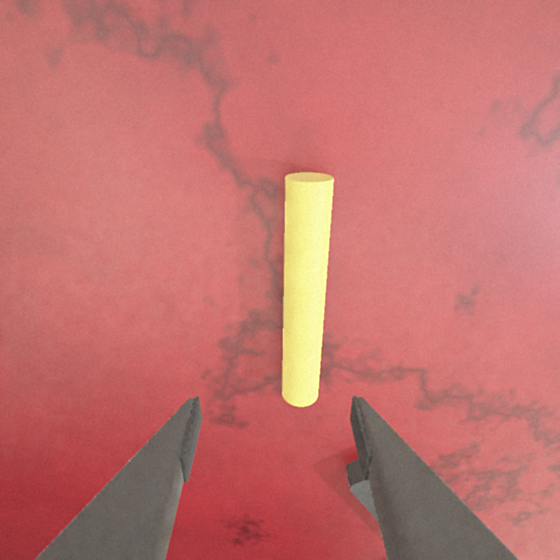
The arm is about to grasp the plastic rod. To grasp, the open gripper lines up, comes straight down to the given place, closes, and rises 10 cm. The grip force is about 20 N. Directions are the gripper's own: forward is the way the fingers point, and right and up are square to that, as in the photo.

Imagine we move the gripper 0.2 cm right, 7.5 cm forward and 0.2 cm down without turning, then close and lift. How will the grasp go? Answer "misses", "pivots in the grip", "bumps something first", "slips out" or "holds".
holds
